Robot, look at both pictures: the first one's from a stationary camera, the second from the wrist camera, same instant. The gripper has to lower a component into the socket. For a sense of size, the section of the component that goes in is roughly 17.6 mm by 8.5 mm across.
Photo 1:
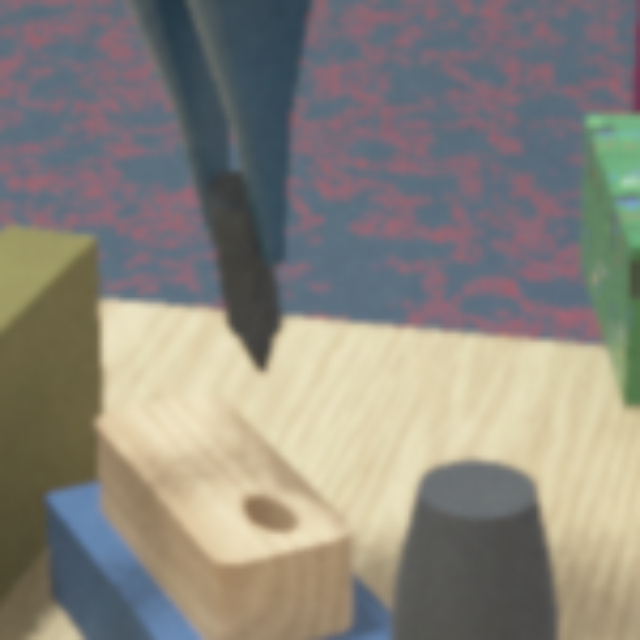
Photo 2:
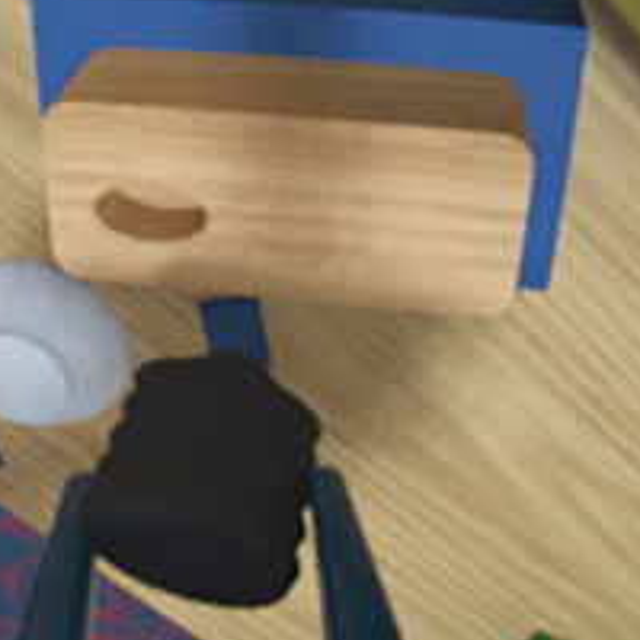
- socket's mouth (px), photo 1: (270, 511)
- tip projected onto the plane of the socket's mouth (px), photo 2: (268, 266)
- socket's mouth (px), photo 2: (148, 217)
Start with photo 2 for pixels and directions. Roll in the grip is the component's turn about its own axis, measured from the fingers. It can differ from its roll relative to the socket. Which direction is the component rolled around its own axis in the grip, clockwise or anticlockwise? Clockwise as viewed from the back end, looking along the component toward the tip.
clockwise
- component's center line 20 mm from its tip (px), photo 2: (219, 436)
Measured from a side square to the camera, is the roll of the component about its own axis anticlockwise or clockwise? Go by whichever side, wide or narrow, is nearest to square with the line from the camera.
clockwise
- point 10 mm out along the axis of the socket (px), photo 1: (269, 472)
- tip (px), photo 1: (261, 366)
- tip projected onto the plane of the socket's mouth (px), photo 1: (262, 465)
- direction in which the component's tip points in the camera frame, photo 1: [0.15, 0.91, 0.39]
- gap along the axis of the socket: 26 mm
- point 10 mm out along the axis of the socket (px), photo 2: (133, 247)
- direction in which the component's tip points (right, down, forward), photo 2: [0.18, -0.43, 0.88]
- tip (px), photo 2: (241, 360)
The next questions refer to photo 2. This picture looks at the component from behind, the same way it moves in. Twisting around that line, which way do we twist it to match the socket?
Counterclockwise.
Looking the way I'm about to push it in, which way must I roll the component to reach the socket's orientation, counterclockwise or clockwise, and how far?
Counterclockwise, 17°.
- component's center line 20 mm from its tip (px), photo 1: (249, 290)
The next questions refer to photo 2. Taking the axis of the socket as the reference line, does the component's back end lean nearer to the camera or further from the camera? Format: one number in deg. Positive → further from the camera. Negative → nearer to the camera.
-7
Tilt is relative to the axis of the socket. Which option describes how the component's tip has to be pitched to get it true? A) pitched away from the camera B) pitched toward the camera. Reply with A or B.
B
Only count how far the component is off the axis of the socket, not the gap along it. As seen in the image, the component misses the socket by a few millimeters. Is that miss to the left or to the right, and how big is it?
To the right, 22 mm
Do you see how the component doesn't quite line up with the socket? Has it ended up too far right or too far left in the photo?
It's ended up too far right.
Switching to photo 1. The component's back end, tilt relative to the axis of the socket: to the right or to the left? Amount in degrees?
7° left
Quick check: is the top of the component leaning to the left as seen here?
Yes.
